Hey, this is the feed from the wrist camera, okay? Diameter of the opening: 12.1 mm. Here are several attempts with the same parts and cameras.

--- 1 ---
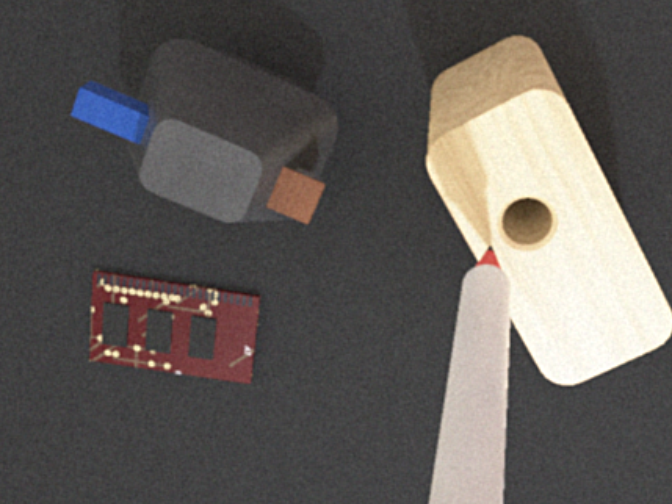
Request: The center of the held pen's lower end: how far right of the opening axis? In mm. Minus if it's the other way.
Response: -9.5
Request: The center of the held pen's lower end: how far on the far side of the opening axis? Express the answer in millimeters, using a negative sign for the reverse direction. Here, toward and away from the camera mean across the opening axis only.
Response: 4.5
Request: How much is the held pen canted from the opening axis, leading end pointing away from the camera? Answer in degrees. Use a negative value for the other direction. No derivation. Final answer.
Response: 0.8
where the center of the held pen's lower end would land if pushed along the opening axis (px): [490, 247]
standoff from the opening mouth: 0.2 mm

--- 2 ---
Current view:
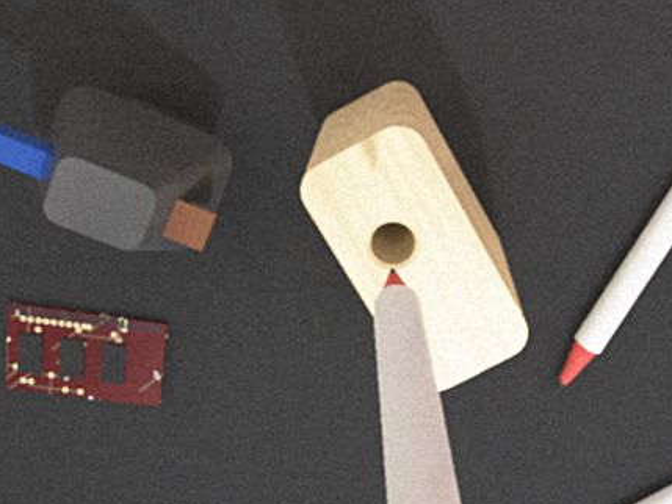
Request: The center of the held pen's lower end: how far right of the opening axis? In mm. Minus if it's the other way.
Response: -0.1
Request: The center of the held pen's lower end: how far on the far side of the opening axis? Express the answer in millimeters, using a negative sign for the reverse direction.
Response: -2.4
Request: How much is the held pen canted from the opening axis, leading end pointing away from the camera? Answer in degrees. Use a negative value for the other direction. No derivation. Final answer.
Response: 0.0
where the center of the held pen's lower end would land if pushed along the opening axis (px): [392, 236]
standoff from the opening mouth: 24.8 mm

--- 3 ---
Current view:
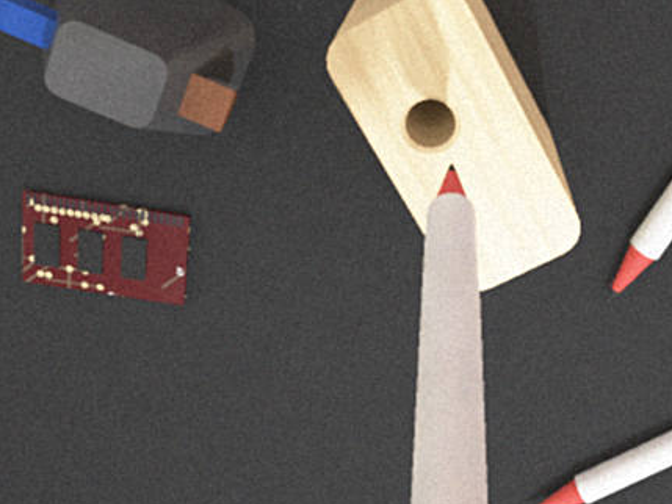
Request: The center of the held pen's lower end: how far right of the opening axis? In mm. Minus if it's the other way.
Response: 5.2
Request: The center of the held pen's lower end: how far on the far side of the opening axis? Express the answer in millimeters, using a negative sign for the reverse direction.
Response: 6.3
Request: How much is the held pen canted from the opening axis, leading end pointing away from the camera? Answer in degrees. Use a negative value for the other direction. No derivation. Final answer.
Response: -8.3
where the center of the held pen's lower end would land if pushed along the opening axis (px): [451, 151]
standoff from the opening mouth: 10.1 mm

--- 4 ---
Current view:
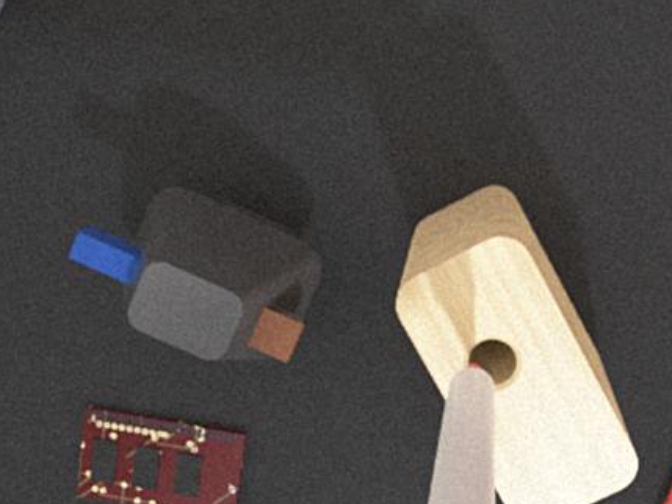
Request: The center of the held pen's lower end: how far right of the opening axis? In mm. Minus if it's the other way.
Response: -4.5
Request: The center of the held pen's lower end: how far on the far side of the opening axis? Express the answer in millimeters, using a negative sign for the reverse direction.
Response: -0.3
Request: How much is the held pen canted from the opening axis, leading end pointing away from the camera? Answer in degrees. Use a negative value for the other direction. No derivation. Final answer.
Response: 5.8
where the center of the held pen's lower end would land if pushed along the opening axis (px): [474, 363]
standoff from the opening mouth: 0.2 mm

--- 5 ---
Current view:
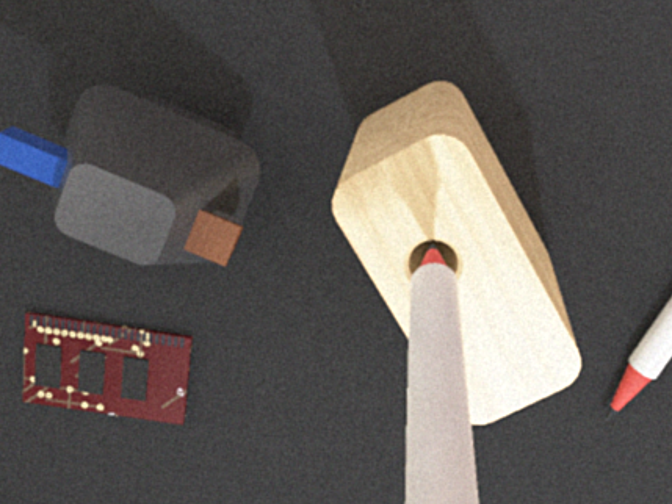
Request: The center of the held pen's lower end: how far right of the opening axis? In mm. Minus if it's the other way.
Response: -0.3
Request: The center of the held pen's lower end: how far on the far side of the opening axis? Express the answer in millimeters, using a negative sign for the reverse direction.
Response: -5.0
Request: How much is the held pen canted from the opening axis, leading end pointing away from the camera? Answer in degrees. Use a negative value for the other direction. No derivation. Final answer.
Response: -2.4
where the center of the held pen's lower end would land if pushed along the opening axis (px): [432, 245]
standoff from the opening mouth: 0.5 mm

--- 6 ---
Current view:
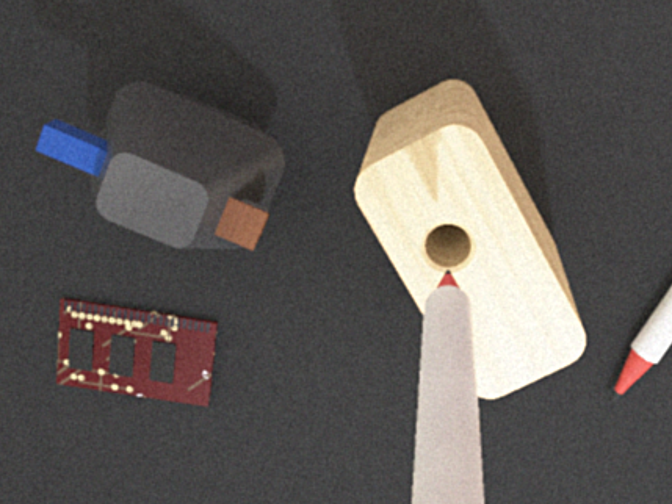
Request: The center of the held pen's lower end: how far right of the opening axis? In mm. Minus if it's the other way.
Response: 0.0
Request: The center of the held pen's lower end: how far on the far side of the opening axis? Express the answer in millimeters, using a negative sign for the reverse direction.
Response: 0.0
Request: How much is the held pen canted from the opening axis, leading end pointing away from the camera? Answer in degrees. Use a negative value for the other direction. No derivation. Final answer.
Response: 0.0
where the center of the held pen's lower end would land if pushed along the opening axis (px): [448, 247]
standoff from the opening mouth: 17.4 mm

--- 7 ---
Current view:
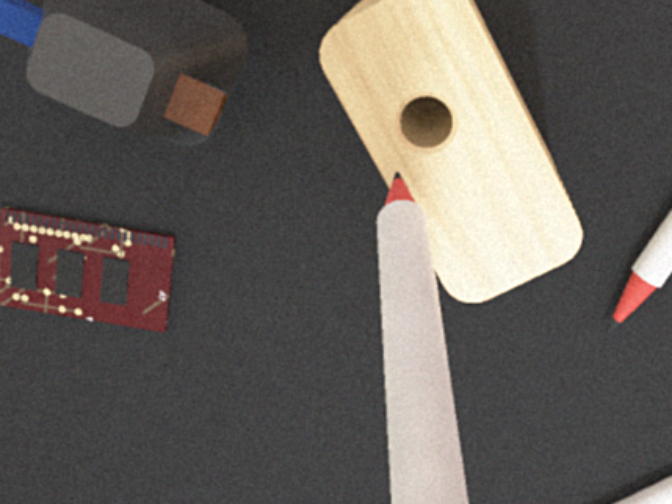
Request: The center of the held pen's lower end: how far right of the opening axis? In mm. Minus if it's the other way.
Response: -6.6
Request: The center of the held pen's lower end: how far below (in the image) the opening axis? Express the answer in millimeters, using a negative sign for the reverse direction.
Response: 11.4
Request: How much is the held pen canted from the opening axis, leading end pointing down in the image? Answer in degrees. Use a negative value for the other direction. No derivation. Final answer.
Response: -12.3
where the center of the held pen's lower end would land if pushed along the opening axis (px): [397, 172]
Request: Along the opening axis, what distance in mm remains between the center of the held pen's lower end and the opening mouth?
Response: Unclear when looking along the axis: about 0 to 12 mm. A side view would help.

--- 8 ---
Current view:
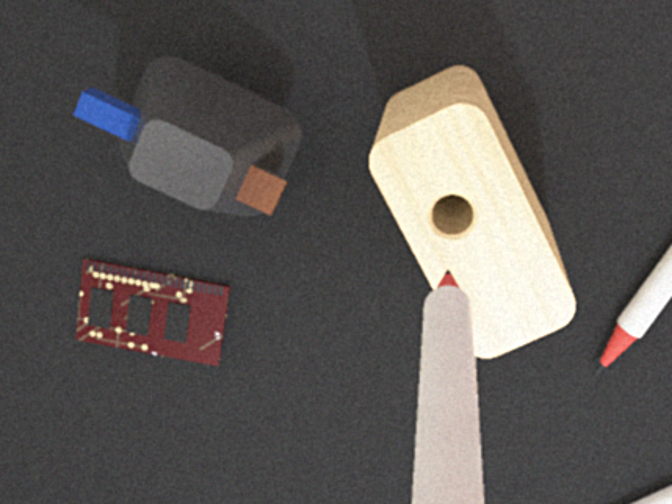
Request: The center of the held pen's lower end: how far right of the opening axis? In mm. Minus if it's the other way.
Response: -1.3
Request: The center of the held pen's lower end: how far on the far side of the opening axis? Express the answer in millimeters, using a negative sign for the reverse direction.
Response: 1.0
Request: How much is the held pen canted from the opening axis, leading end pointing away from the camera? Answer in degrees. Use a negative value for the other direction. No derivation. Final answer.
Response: 0.0
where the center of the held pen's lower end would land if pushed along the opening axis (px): [448, 219]
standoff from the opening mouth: 40.4 mm
